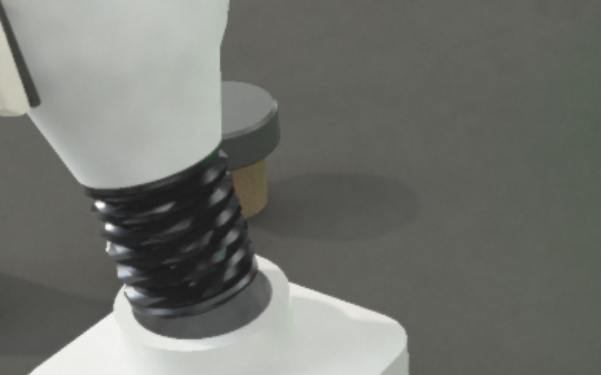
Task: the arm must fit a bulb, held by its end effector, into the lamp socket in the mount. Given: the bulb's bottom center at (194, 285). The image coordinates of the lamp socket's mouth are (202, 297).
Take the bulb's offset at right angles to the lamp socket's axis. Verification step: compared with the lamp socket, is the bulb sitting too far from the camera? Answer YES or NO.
NO
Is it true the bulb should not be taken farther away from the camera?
No
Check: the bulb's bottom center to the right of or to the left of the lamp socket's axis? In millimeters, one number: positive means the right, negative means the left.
-1
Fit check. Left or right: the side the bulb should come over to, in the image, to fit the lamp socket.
Right
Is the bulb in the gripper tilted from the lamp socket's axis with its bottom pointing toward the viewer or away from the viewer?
Toward
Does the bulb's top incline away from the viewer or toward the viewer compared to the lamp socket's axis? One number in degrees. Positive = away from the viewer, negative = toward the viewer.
7
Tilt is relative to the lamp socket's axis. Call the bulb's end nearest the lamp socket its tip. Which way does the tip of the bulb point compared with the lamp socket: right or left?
Right
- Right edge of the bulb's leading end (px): (255, 267)
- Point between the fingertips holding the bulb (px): (118, 49)
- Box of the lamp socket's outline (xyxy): [131, 258, 272, 339]
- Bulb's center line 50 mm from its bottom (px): (99, 11)
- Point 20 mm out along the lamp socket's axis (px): (184, 203)
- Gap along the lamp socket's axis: 4 mm
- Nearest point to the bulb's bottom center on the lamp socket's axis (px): (199, 281)
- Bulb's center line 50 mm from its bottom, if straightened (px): (142, 14)
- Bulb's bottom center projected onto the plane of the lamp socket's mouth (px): (197, 301)
